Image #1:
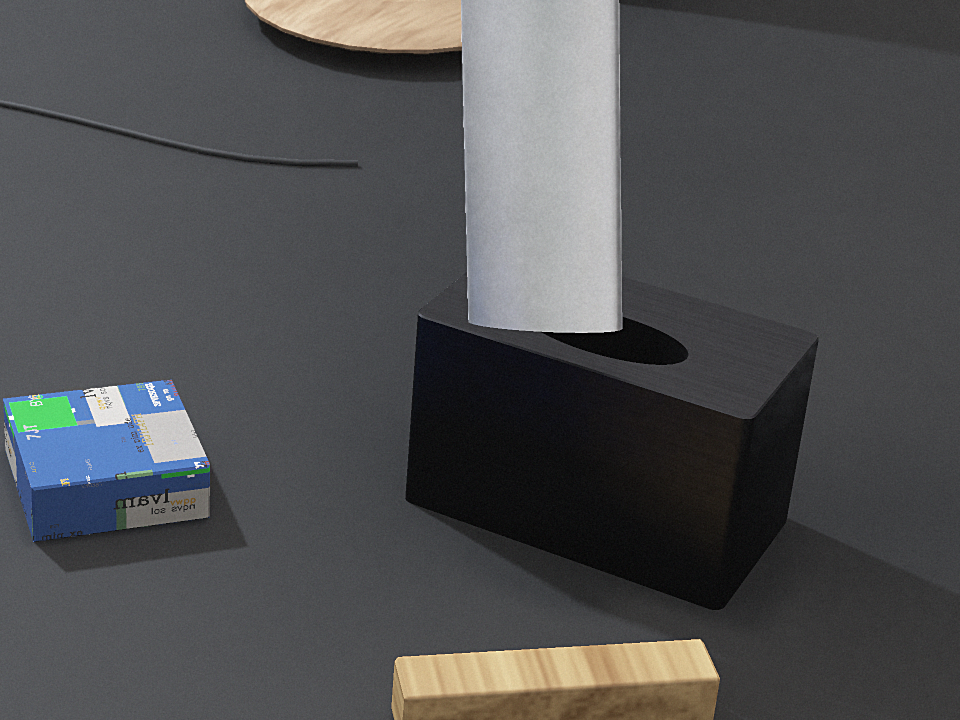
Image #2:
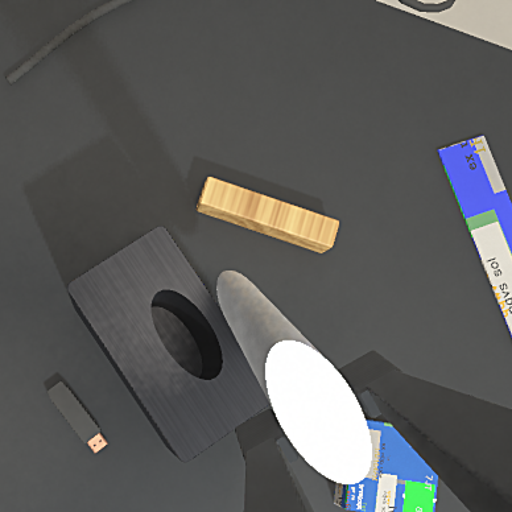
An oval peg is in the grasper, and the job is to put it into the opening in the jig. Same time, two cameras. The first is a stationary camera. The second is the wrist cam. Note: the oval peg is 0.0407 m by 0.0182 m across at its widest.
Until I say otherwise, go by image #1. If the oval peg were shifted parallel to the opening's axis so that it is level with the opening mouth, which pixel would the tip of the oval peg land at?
[539, 366]

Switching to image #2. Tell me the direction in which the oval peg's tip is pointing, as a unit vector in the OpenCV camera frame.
[0.00, -0.23, 0.97]

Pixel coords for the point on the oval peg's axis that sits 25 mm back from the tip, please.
[257, 326]

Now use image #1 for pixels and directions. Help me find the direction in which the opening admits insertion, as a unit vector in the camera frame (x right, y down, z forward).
[-0.07, 0.87, 0.49]

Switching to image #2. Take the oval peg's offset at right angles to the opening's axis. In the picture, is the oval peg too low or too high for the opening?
It's too high in the picture.

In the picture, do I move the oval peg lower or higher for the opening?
Move it lower in the picture.

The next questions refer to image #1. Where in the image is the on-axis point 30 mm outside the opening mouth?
[618, 227]

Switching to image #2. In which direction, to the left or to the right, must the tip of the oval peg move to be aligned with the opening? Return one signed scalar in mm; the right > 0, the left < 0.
-24.0

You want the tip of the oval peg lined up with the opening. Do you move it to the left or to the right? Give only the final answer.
Left

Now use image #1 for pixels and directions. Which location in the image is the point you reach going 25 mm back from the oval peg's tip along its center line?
[542, 222]

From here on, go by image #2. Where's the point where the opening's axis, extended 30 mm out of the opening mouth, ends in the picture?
[197, 327]

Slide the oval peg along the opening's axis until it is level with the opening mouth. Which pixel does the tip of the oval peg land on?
[241, 316]

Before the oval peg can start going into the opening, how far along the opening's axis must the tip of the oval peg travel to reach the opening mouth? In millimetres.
11.5 mm

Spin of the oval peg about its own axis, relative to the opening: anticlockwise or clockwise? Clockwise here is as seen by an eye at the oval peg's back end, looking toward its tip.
Clockwise

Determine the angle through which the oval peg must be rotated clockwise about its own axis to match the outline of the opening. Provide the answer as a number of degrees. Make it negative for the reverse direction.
-2

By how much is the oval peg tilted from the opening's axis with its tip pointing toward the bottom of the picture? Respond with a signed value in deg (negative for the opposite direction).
-19

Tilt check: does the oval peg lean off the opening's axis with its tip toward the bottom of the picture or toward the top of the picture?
Up

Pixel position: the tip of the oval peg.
[247, 312]

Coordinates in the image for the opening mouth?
[186, 334]

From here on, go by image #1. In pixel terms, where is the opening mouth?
[605, 333]

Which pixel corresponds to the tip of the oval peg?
[544, 324]

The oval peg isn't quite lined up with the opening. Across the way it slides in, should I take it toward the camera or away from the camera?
away

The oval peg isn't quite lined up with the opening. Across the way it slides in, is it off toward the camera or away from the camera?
toward

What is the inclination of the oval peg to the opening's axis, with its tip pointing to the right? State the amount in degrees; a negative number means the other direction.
7
